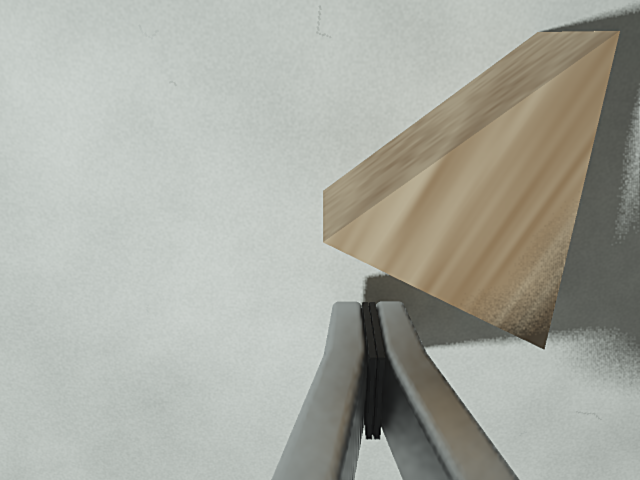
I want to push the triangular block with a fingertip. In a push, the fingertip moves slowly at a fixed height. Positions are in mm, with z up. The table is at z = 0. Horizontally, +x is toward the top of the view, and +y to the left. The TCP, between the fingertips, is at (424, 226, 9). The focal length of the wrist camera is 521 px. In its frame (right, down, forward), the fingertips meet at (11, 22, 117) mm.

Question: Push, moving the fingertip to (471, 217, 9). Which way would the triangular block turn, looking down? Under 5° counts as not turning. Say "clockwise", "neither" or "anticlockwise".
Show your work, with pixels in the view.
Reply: The push goes from (367, 339) to (425, 129).
In the view, it goes mostly up.
The center of mass is at (466, 193). Projected to the push's height, it's at (459, 185).
The push's line passes left of the center of mass.
Pushing up, left of the center of mass, turns it clockwise.
Answer: clockwise

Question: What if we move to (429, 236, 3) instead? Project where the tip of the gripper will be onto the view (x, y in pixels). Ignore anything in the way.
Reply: (323, 305)

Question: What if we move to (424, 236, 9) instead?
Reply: (321, 339)
